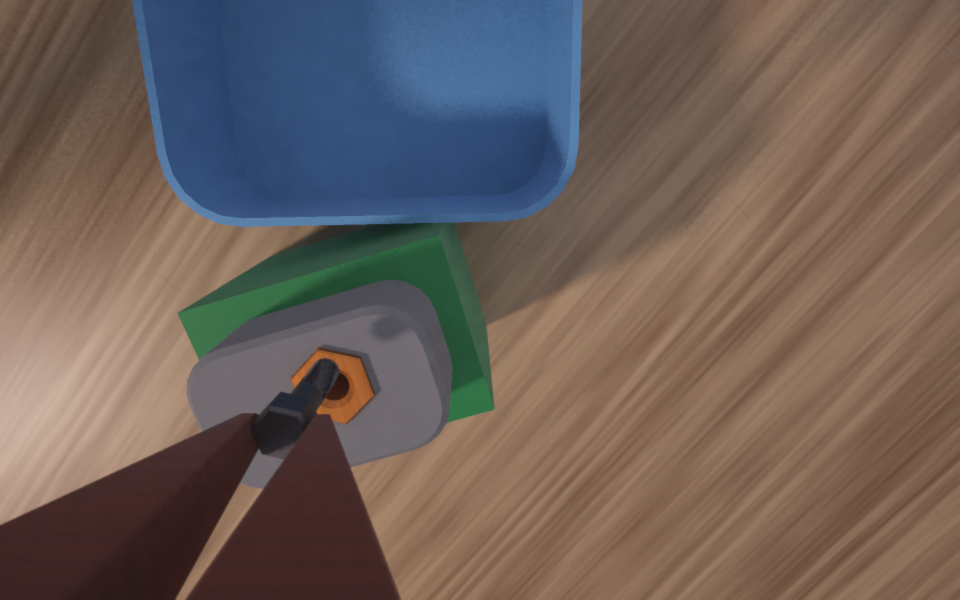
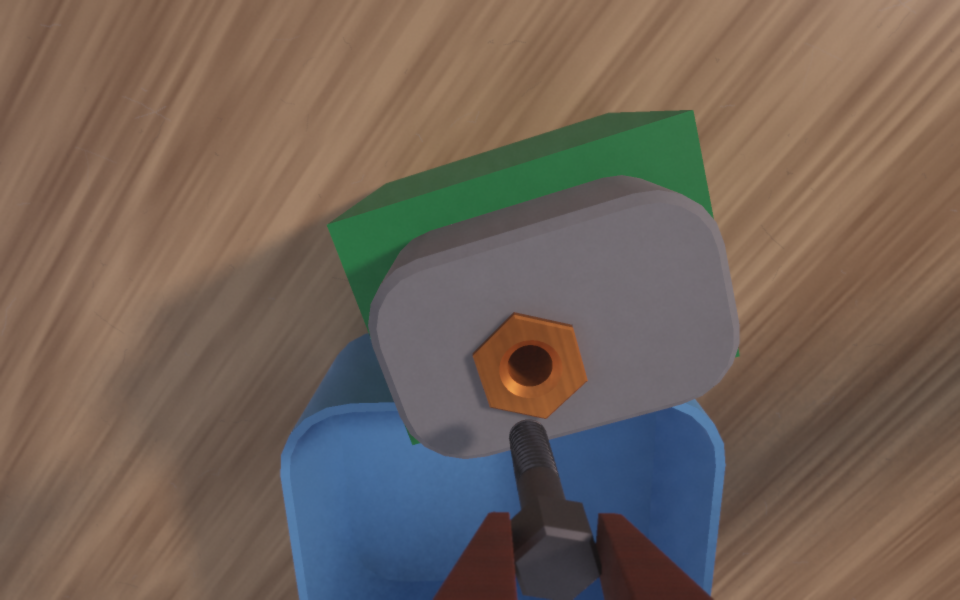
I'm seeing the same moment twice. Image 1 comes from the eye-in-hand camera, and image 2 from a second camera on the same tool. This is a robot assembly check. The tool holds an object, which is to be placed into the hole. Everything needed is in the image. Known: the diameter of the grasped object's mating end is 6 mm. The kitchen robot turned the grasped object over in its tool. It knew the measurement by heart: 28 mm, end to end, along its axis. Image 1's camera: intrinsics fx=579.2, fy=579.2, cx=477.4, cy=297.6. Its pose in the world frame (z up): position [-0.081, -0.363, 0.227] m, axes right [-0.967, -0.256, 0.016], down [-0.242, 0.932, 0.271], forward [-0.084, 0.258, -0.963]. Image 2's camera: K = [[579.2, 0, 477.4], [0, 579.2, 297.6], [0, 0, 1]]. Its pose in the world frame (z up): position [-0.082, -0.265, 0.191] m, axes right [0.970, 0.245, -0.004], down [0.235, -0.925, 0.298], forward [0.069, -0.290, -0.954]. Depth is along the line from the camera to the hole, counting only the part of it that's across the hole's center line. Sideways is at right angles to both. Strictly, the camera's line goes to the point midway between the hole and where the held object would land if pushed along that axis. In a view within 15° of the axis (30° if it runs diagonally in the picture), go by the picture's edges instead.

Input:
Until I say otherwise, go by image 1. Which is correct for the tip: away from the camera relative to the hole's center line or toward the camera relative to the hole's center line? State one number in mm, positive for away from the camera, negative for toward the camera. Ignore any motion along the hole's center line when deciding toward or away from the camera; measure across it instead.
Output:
-7.0
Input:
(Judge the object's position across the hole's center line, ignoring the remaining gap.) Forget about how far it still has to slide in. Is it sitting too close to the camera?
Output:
Yes
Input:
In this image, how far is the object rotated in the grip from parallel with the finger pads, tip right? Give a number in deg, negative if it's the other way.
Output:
2
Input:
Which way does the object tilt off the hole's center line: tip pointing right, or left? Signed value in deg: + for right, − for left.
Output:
2
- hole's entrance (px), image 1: (331,388)
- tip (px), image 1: (326,370)
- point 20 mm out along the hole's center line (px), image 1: (308,431)
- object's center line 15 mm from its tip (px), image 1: (303,402)
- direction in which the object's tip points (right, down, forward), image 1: [0.03, -0.27, 0.96]
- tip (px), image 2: (527,435)
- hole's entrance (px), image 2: (530,369)
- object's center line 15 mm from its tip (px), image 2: (541,496)
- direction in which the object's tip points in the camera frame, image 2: [-0.04, -0.30, 0.95]
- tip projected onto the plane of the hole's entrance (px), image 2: (523,411)
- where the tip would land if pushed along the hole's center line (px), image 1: (334,357)
